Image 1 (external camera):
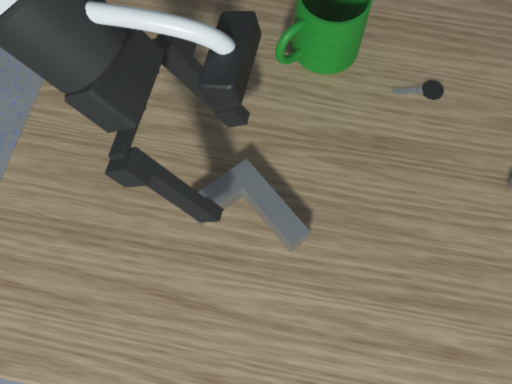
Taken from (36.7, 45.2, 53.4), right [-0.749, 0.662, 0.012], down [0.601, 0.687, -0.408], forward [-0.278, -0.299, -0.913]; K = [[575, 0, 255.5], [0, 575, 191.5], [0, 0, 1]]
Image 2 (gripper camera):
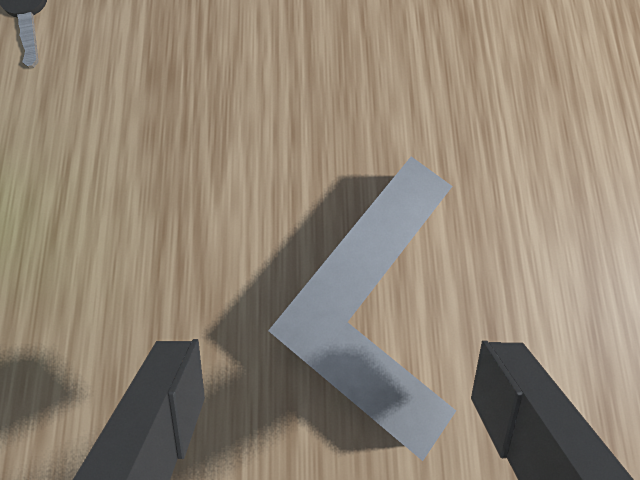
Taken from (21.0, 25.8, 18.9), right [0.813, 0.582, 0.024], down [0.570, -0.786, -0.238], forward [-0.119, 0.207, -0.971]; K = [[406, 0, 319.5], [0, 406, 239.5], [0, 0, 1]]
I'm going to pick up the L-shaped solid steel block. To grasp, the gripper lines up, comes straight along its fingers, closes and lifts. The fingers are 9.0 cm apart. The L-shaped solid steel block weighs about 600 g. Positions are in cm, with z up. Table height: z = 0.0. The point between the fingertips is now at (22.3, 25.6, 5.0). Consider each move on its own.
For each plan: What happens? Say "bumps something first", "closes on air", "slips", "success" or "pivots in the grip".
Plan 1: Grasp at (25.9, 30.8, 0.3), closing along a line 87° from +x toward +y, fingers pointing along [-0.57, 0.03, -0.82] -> bumps something first
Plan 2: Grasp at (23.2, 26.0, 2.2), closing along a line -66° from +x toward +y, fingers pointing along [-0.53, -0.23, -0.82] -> bumps something first
